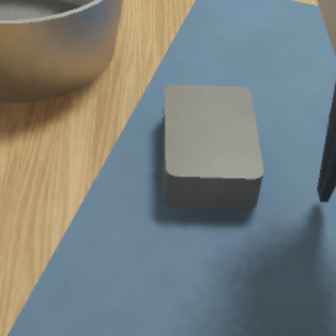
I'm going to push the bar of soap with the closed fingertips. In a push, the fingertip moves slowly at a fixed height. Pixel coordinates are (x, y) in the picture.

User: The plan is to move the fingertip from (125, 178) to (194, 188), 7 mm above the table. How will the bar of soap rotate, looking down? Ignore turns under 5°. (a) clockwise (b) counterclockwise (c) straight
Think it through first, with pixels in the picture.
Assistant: In the picture, it goes mostly right.
The center of mass is at (208, 143). Projected to the push's height, it's at (208, 150).
The push's line passes below the center of mass.
Pushing right, below the center of mass, turns it counterclockwise.
Answer: b
